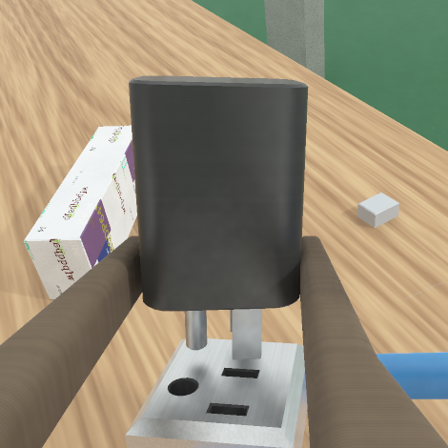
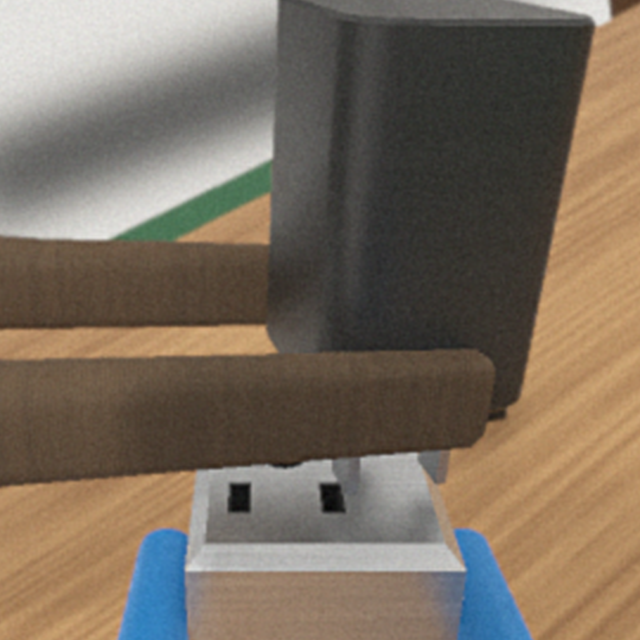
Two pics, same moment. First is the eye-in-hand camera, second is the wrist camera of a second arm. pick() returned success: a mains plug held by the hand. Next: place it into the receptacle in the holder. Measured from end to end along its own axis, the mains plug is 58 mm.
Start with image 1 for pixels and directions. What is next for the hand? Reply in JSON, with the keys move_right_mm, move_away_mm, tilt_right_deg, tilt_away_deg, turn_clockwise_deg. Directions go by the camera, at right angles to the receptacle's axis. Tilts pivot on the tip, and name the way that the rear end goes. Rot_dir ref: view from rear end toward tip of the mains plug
{"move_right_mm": -3.1, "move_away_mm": -12.3, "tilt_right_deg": -2, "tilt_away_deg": -1, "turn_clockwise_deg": 14}
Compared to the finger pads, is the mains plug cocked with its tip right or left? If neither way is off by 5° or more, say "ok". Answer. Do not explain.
ok
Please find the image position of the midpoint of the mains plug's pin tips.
(222, 345)
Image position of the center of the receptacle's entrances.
(210, 388)
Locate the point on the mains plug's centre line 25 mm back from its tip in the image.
(221, 241)
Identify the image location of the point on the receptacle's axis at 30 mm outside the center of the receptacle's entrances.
(202, 254)
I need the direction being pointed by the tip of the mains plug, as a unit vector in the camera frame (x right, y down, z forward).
[-0.03, 0.94, 0.33]
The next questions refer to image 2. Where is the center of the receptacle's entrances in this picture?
(284, 478)
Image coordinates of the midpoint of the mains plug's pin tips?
(374, 459)
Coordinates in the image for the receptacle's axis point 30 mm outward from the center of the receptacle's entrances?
(288, 275)
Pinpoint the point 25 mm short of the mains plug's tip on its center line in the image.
(393, 292)
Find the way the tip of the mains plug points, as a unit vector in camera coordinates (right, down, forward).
[-0.03, 0.86, 0.52]
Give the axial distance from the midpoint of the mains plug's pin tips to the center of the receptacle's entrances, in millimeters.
3
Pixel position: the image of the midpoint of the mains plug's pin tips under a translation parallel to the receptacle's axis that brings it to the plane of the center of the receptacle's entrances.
(373, 477)
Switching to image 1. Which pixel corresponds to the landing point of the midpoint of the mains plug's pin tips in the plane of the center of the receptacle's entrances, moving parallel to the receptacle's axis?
(223, 356)
